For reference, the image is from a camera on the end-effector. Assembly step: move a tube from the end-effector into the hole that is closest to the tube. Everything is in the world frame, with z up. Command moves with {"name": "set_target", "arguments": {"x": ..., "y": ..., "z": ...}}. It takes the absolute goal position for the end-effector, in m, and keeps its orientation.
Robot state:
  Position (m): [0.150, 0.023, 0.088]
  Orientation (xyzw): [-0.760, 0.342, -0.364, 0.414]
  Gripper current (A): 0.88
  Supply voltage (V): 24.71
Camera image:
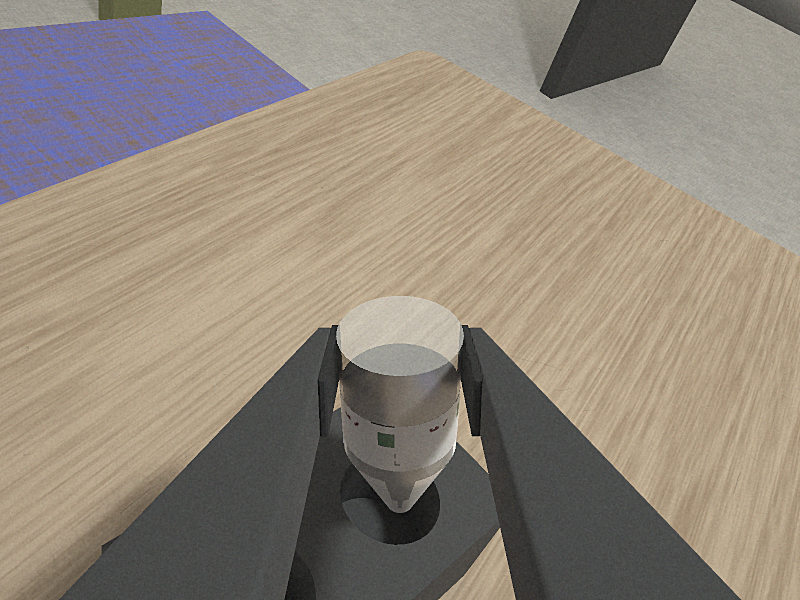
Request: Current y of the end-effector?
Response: 0.023
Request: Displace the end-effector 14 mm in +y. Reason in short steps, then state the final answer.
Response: Now at [0.150, 0.023, 0.088]
Move by [0.000, 0.014, 0.000]
x: 0.150 + 0.000 = 0.150
y: 0.023 + 0.014 = 0.037
z: 0.088 + 0.000 = 0.088
=> {"name": "set_target", "arguments": {"x": 0.150, "y": 0.037, "z": 0.088}}
